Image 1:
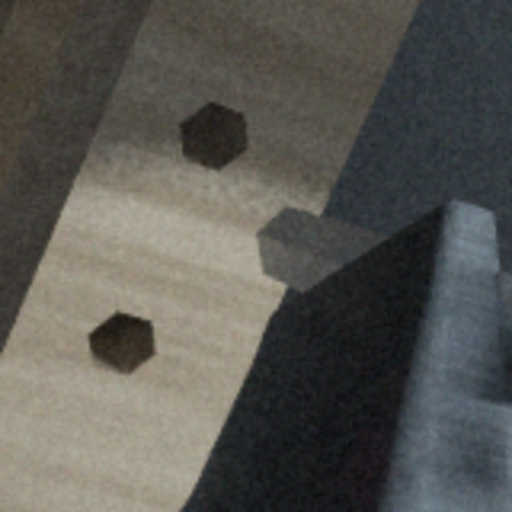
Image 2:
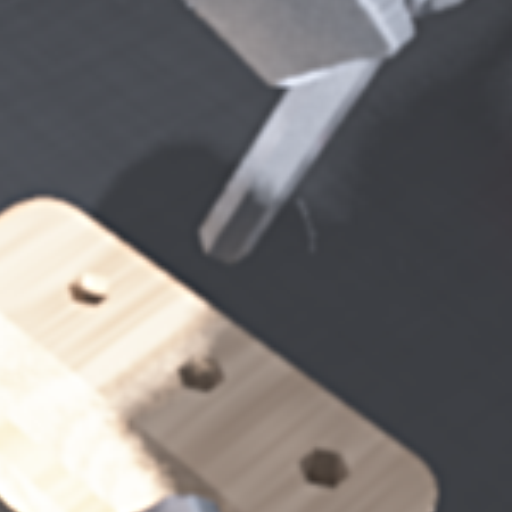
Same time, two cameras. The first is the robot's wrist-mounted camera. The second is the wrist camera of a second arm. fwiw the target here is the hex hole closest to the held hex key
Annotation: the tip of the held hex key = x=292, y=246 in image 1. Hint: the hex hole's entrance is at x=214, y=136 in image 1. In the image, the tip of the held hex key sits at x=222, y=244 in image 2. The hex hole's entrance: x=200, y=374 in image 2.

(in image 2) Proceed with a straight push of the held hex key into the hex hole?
No. Tilt the held hex key's rear end 17 degrees left and 5 degrees away from the camera, pivoting on its tip. Shift the held hex key 0.6 mm away from the camera. Then slide it straight in.
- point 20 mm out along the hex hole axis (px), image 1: x=276, y=236
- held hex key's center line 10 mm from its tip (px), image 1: x=335, y=262
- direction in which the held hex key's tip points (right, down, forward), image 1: [-0.36, -0.09, 0.93]
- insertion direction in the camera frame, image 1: [-0.33, -0.39, 0.86]
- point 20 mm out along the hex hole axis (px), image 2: x=218, y=256
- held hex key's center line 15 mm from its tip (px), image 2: x=282, y=154
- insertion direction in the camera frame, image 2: [0.04, 0.60, 0.80]
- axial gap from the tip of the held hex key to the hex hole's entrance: 22.5 mm
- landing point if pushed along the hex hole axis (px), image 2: x=201, y=377
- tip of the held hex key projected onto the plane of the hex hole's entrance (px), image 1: x=220, y=132
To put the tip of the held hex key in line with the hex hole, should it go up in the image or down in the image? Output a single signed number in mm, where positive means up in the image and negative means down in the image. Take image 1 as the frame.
-0.3
